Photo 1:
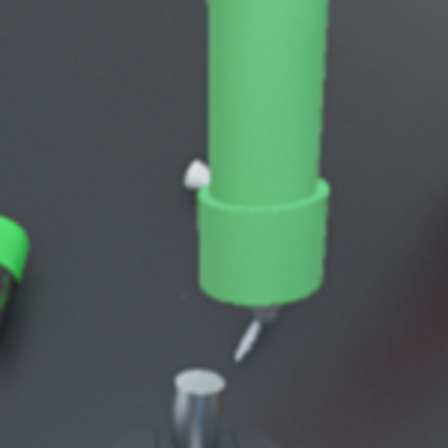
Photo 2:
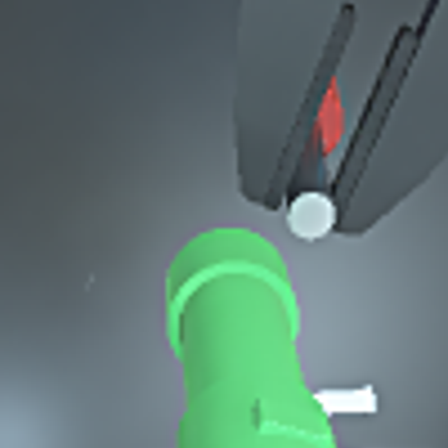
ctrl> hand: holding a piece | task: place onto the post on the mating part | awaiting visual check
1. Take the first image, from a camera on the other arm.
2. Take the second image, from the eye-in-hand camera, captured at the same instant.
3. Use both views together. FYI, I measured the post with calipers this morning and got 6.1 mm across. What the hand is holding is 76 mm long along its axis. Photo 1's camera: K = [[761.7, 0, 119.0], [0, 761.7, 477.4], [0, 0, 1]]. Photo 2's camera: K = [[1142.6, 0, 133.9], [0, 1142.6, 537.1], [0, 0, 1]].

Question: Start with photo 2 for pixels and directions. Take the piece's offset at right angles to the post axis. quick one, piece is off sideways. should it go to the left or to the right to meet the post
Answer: to the right
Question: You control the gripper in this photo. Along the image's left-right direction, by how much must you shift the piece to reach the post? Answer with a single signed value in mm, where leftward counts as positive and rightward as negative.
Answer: -11.0 mm
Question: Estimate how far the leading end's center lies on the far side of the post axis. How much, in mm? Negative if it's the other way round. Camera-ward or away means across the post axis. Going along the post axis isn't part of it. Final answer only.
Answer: 5.5
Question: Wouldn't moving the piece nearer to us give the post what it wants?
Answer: Yes
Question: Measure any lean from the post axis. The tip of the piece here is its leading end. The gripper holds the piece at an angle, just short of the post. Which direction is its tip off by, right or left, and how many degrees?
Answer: Left, 5 degrees
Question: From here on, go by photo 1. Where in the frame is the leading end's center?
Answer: [260, 281]
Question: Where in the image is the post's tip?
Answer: [199, 382]
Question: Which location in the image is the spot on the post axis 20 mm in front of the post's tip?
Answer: [211, 227]
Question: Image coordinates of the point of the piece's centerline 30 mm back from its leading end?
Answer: [266, 17]
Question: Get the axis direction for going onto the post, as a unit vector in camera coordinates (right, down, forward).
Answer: [-0.01, 0.81, 0.58]
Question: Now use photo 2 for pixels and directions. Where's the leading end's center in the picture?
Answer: [226, 286]
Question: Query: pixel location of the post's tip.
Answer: [311, 216]
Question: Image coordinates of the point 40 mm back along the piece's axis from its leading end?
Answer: [253, 441]
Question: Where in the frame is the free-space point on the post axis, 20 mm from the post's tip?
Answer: [316, 271]
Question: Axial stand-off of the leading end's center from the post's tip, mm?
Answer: 10.0 mm
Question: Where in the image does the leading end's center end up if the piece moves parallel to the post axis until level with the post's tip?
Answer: [228, 259]
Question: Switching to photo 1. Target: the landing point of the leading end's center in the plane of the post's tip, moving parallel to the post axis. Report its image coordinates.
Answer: [252, 350]
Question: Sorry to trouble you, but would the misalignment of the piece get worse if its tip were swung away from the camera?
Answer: Yes
